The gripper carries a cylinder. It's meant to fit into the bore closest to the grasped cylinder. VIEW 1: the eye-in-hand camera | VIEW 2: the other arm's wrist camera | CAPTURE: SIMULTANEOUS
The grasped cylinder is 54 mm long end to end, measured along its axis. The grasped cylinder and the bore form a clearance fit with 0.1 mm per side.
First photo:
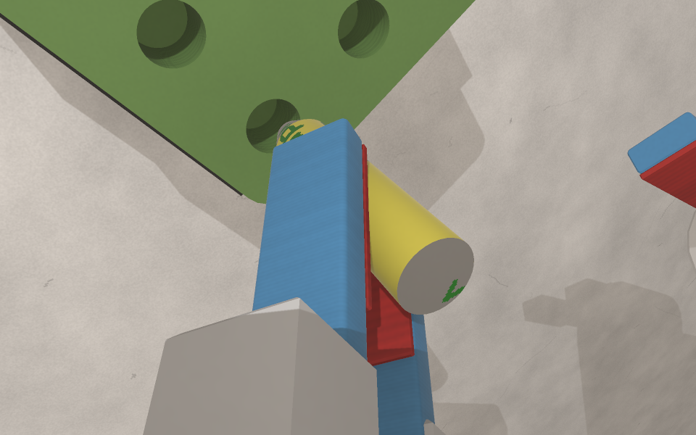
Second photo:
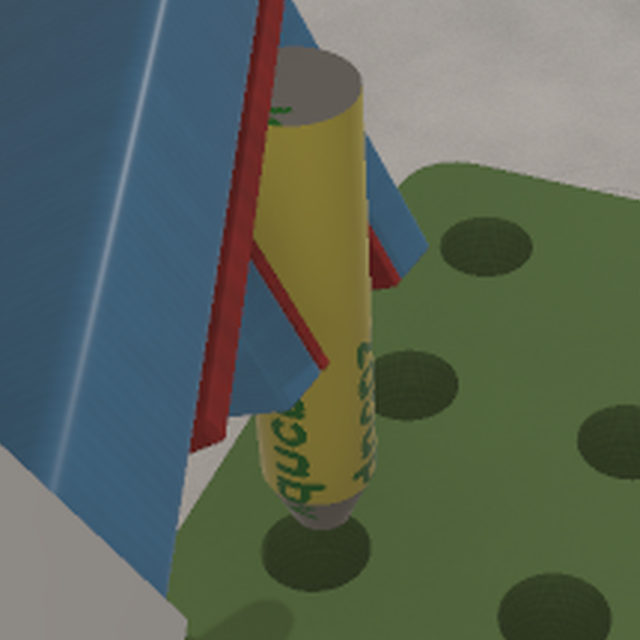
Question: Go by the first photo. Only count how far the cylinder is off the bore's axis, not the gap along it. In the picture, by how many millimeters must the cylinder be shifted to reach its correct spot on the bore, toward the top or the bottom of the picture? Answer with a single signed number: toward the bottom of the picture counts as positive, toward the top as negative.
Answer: +0.8 mm
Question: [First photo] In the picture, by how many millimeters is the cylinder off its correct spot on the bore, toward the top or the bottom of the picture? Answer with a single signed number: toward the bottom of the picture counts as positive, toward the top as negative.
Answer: -0.8 mm
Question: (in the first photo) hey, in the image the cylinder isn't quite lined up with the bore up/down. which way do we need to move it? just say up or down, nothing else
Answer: down
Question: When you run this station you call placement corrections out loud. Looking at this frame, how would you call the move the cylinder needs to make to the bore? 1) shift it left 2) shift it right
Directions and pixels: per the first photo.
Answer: 1
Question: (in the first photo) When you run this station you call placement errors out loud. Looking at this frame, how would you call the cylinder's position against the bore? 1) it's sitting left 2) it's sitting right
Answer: 2
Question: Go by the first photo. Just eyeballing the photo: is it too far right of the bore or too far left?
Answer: It's too far right.
